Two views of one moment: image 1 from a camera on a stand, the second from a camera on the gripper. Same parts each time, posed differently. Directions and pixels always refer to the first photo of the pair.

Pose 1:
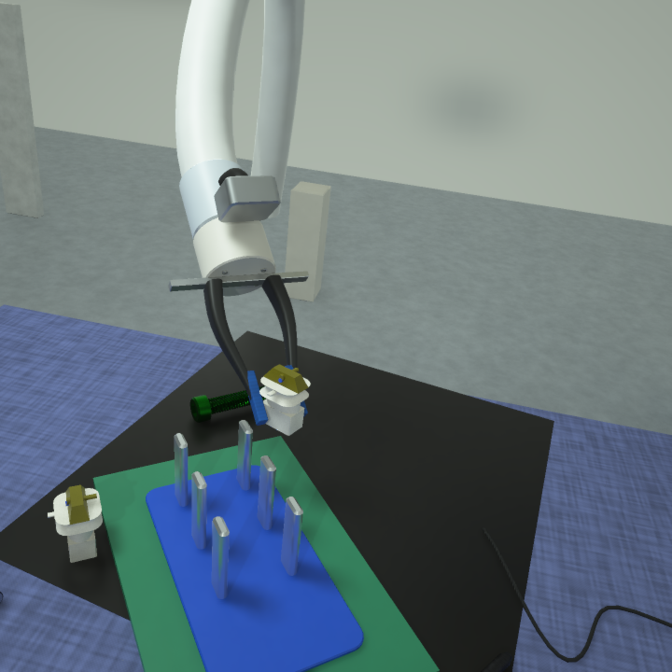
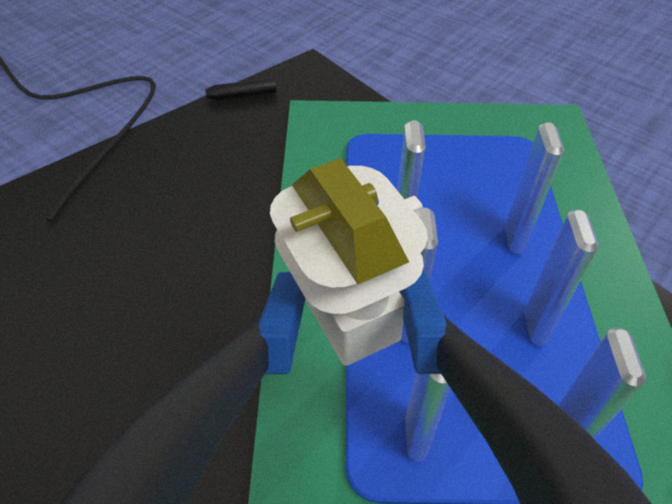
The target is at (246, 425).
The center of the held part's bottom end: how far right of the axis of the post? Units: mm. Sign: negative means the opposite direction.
27
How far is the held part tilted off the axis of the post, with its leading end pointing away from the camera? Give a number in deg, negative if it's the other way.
-1
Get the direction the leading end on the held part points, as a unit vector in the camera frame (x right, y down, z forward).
[-0.13, 0.89, 0.44]

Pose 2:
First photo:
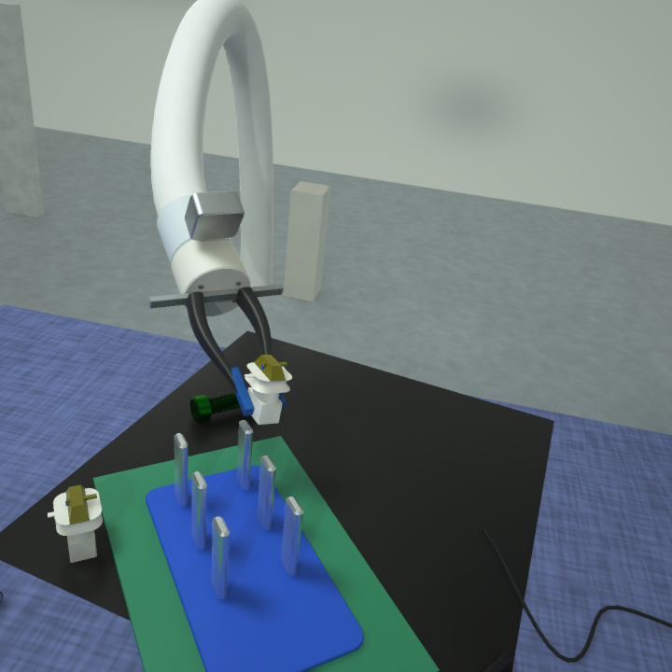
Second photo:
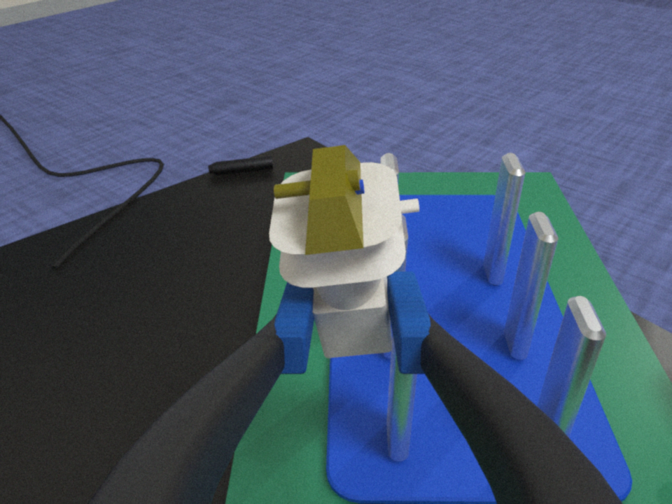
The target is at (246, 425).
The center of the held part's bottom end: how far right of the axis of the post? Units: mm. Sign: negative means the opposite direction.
12
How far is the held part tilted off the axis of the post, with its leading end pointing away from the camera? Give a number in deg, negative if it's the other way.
-8
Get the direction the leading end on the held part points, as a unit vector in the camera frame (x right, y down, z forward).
[-0.20, 0.92, 0.33]

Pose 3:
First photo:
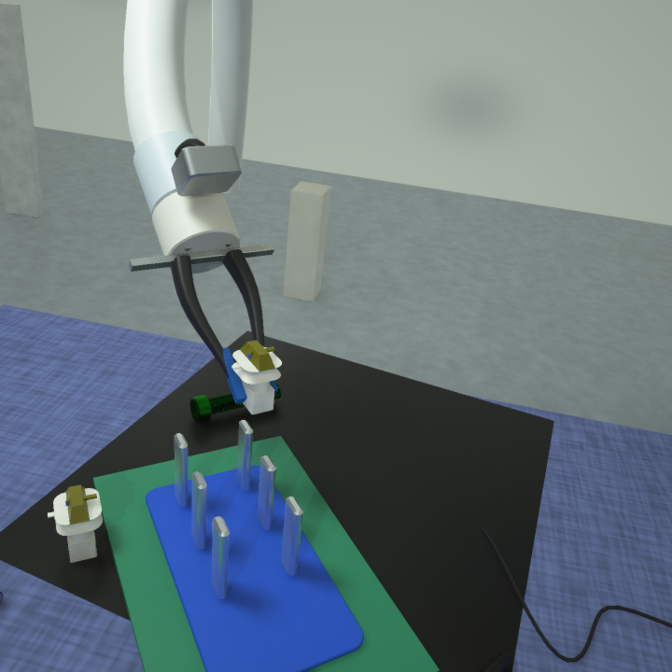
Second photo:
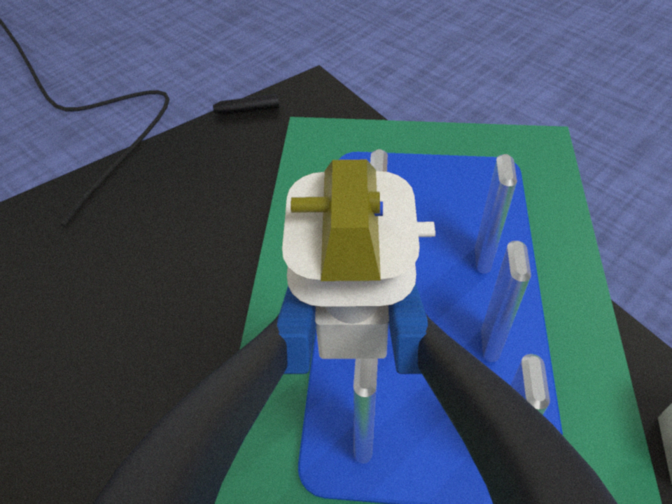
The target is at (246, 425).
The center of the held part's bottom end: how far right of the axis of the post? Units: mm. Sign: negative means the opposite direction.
6
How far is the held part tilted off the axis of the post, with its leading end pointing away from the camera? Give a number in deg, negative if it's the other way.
0
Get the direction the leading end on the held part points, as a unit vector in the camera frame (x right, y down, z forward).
[-0.11, 0.88, 0.47]

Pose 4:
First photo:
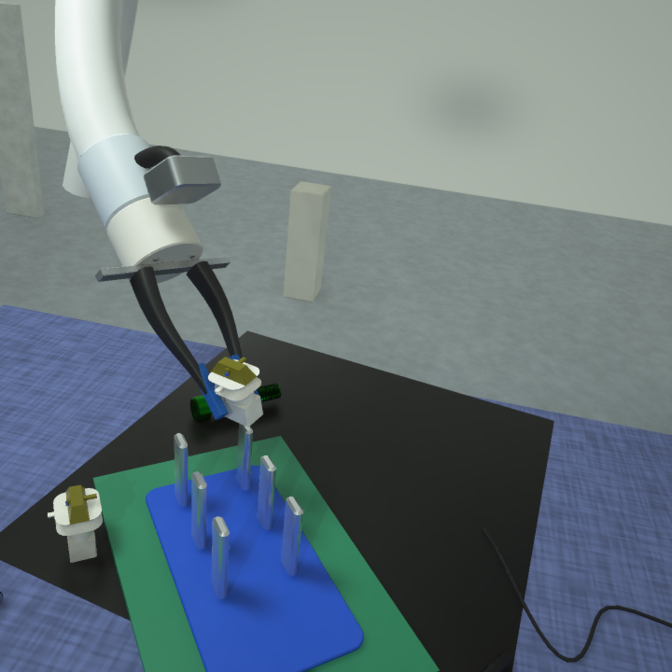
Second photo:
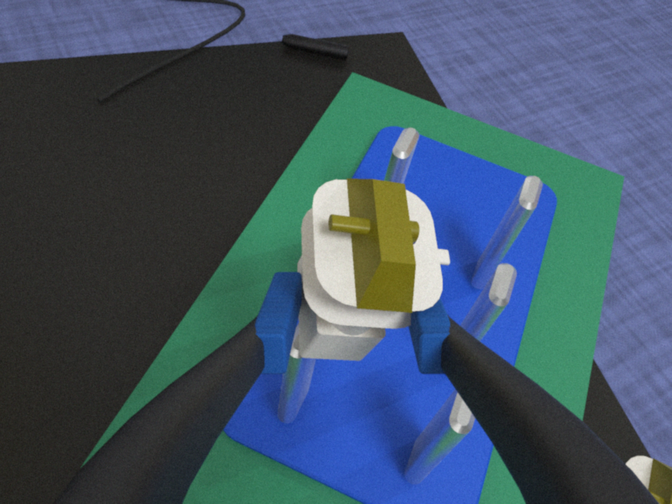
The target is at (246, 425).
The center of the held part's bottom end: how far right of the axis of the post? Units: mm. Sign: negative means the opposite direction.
-4
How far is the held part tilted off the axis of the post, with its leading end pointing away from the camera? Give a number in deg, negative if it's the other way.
4
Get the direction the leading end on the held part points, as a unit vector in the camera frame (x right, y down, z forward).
[0.07, 0.83, 0.55]

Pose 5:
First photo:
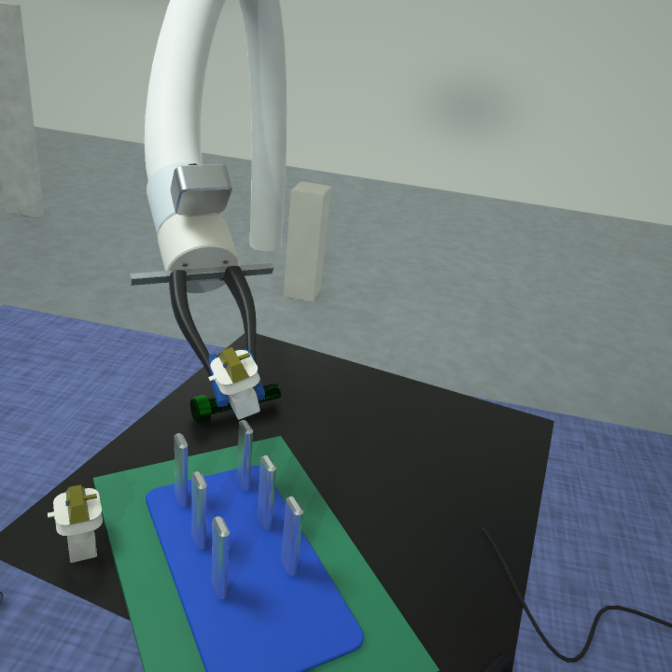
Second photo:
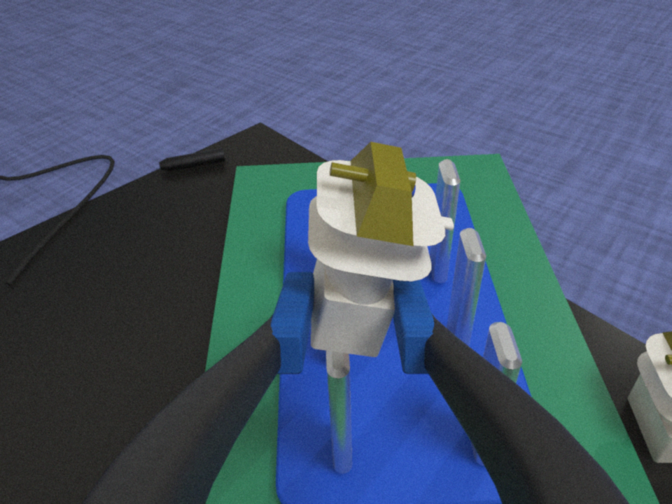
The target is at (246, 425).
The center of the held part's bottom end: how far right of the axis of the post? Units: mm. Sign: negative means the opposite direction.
-3
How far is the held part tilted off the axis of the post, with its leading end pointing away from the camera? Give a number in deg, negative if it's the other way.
10
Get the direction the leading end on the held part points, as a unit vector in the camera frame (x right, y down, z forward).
[0.09, 0.77, 0.63]
